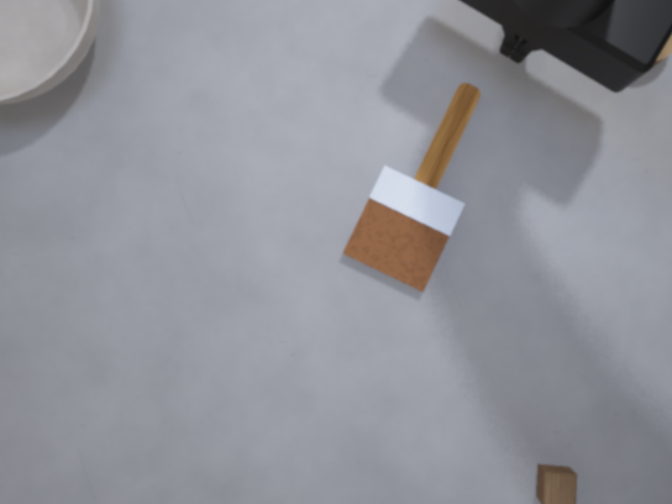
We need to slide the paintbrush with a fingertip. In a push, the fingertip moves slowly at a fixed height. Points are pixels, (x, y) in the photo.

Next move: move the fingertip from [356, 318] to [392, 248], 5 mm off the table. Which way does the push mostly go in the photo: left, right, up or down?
up

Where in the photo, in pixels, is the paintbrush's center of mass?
[417, 199]

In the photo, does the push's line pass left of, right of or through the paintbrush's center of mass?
Through it

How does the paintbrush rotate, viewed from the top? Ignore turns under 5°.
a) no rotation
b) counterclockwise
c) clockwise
a
